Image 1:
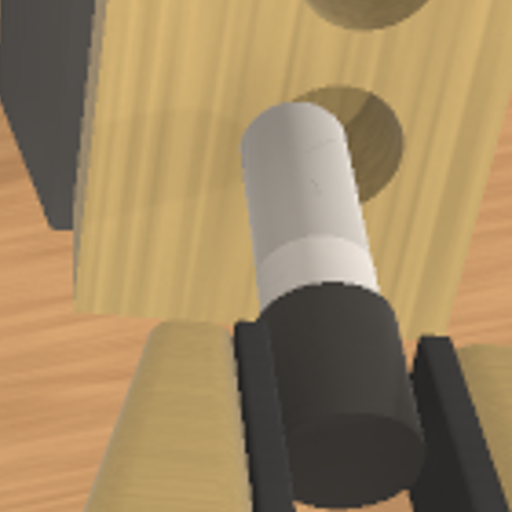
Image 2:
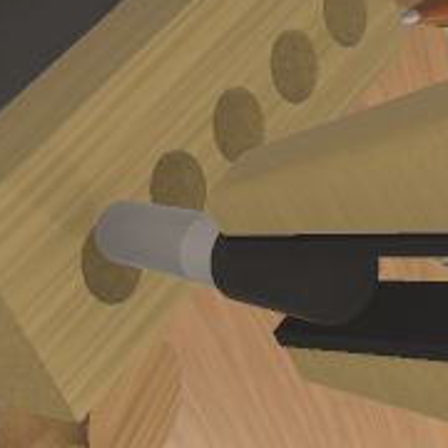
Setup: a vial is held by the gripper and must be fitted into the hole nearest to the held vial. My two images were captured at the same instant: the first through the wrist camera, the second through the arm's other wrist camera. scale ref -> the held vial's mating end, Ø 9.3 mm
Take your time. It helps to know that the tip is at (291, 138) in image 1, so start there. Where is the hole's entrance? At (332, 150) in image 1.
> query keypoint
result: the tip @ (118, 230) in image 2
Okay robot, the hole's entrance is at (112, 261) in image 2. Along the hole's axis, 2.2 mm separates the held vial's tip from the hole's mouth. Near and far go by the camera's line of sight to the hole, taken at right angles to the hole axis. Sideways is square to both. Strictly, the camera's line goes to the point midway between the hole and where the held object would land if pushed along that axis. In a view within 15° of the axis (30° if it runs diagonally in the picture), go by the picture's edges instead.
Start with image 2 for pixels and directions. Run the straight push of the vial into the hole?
Not yet. Swing the vial's back end 9 deg toward the top of the picture and 10 deg further from the camera, pivoting on its tip. Move the vial 4.7 mm toward the bottom of the picture. Then push it straight in.
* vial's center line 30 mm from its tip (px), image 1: (333, 389)
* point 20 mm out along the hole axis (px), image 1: (370, 259)
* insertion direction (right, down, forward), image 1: [0.06, -0.51, 0.86]
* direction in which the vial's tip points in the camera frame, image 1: [0.05, -0.69, 0.72]
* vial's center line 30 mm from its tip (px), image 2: (287, 265)
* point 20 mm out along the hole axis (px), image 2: (233, 263)
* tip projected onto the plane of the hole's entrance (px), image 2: (107, 230)
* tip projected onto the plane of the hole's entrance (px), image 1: (288, 128)

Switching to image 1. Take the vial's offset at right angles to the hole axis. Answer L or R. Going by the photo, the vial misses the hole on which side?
L

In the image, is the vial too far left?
Yes

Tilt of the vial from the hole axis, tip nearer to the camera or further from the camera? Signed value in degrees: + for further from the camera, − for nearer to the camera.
-13

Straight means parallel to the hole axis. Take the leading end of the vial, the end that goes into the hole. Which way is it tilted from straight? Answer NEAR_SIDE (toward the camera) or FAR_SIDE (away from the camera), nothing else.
NEAR_SIDE
